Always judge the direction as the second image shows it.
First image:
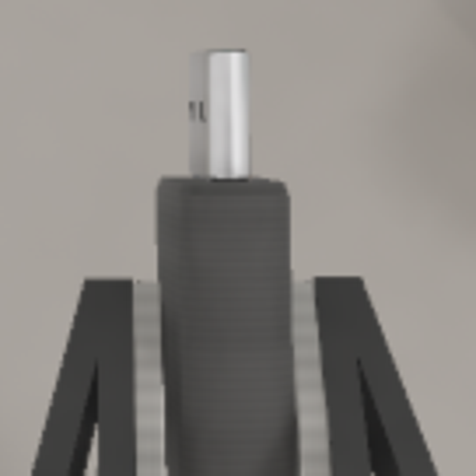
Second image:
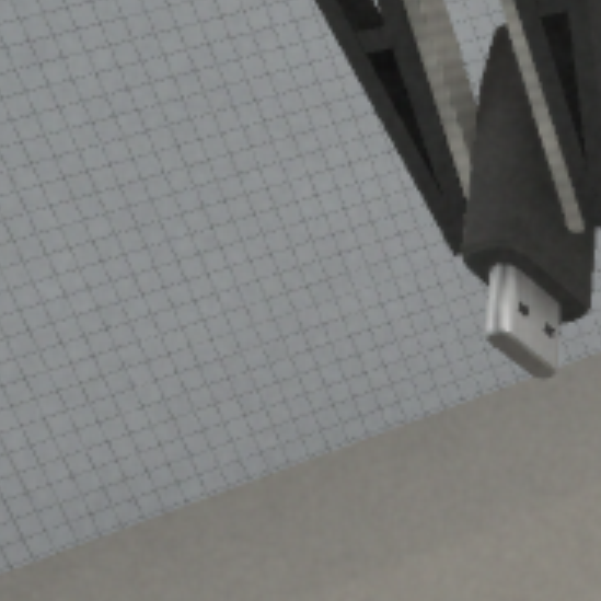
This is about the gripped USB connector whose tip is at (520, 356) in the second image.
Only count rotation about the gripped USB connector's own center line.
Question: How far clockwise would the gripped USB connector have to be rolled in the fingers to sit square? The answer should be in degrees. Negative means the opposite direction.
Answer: 7
